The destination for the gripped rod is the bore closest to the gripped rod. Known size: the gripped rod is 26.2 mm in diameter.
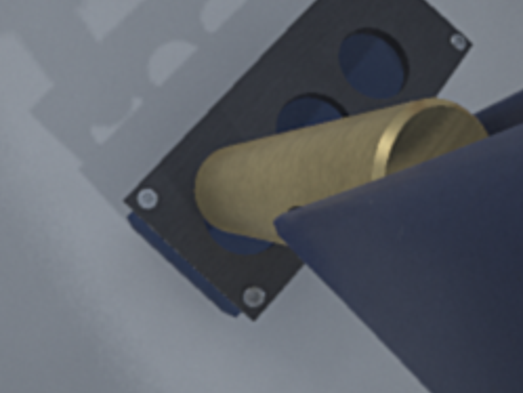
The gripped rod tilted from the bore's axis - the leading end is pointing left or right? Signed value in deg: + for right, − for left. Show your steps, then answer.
Leading end at [234, 189]
50 mm back along its center line: [309, 188]
If it were straight, that would be at [265, 150]
The difference has a component of 43.5 px right
At about 4.43 px/mm, that's 43.5 / 4.43 = 9.8 mm
Its back end leans asin(9.8 / 50) = 11° that way, so its leading end points left
Final answer: -11
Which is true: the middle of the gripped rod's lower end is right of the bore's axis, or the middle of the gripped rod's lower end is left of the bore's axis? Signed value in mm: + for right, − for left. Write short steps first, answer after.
Leading end at [234, 189], bore at [246, 211]
Gap along the axis ≈ 4.9 mm
Pushed straight in, it lands at [232, 192]
Its miss has a component of 13.1 px left
Scale that way ≈ 3.15 px/mm
Offset = 13.1 / 3.15 = 4.2 mm
Final answer: -4.2
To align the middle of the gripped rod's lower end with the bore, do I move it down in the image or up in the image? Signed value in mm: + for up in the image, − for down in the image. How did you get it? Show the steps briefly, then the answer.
Leading end at [234, 189], bore at [246, 211]
Gap along the axis ≈ 4.9 mm
Pushed straight in, it lands at [232, 192]
Its miss has a component of 19.0 px up in the image
Scale that way ≈ 3.16 px/mm
Offset = 19.0 / 3.16 = 6.0 mm
Final answer: -6.0
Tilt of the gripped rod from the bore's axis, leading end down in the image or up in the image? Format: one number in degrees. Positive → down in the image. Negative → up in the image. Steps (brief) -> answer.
Leading end at [234, 189]
50 mm back along its center line: [309, 188]
If it were straight, that would be at [265, 150]
The difference has a component of 36.9 px down in the image
At about 4.51 px/mm, that's 36.9 / 4.51 = 8.2 mm
Its back end leans asin(8.2 / 50) = 9° that way, so its leading end points up in the image
Final answer: -9
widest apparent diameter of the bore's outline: 87 px
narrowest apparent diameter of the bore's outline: 85 px
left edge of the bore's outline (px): [202, 211]
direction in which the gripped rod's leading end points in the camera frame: [-0.18, 0.01, 0.98]
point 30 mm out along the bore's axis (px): [264, 195]
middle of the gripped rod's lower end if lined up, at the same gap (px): [248, 208]
